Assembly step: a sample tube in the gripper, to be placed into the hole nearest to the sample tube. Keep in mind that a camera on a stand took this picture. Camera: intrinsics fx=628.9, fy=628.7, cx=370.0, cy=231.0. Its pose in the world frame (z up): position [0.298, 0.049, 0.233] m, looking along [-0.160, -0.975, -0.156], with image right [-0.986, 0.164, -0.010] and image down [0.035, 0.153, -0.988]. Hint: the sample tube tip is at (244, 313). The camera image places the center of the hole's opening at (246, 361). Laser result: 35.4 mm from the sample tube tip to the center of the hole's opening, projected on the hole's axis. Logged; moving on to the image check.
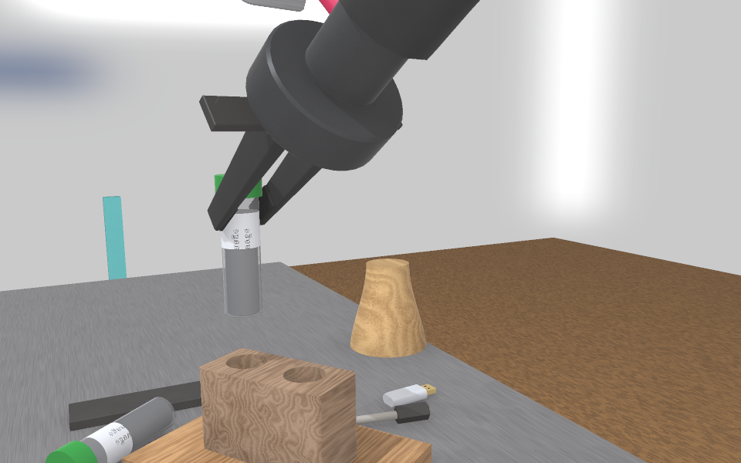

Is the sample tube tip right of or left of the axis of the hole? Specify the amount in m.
0.000 m
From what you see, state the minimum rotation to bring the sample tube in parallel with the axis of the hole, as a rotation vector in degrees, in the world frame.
[0, 0, 0]
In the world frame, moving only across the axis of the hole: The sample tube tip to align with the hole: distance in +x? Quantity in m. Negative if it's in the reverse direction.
0.000
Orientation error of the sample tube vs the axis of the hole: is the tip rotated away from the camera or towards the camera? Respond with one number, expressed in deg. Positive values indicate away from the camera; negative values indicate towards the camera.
0
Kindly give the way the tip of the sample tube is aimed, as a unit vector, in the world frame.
[0.00, 0.00, -1.00]
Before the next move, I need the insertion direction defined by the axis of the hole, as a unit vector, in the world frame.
[0.00, 0.00, -1.00]
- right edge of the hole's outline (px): (267, 359)
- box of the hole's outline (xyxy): [225, 354, 267, 368]
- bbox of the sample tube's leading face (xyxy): [226, 308, 261, 318]
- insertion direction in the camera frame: [0.01, 0.99, 0.16]
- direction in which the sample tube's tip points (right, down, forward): [0.01, 0.99, 0.16]
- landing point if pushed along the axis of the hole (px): (246, 361)
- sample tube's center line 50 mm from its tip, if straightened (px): (241, 242)
